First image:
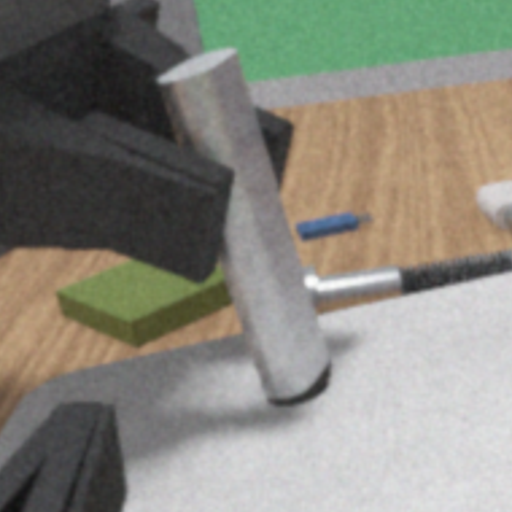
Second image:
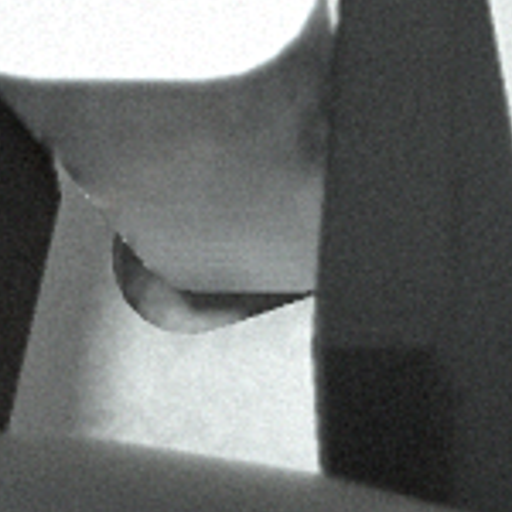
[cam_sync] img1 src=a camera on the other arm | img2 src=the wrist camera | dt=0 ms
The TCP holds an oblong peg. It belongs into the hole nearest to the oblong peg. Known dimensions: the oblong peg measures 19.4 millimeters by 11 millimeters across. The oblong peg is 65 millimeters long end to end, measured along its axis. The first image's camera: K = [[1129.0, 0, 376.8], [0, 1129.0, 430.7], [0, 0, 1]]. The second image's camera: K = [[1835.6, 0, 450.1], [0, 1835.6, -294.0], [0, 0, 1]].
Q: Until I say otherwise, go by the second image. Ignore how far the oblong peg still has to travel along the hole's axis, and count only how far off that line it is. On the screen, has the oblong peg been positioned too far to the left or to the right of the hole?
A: It has been positioned too far to the right.
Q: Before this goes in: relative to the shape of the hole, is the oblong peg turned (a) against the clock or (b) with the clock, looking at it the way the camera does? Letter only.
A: b
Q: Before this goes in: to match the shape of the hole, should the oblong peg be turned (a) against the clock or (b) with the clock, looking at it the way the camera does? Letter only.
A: a
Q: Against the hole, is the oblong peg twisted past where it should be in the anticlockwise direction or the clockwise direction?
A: clockwise
